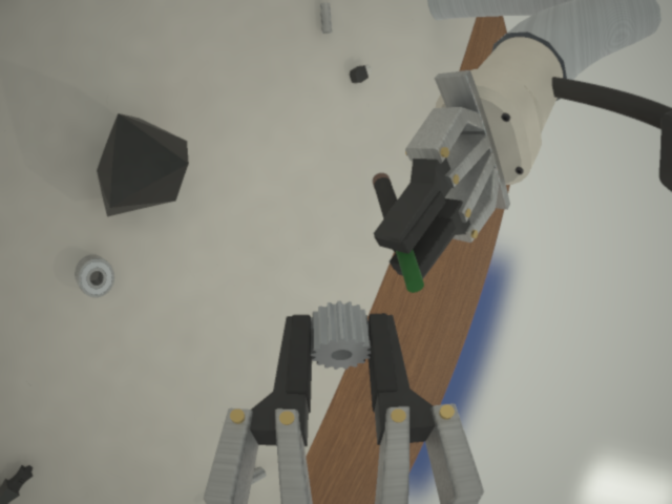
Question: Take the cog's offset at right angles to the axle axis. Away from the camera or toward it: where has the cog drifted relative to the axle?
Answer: Away from it

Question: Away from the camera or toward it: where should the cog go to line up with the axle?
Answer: Toward it

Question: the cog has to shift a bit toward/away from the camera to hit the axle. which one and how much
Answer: toward, 1.2 mm

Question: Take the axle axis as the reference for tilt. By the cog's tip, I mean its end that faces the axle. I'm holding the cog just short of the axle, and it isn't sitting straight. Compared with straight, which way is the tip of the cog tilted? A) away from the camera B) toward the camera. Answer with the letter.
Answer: B

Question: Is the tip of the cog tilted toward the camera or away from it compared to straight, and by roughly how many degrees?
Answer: Toward the camera, 3°

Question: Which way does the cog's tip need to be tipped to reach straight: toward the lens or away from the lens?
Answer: Away from the lens, by 3°.

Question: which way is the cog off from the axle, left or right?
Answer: left

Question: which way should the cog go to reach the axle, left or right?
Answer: right

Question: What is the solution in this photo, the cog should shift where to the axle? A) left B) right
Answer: B
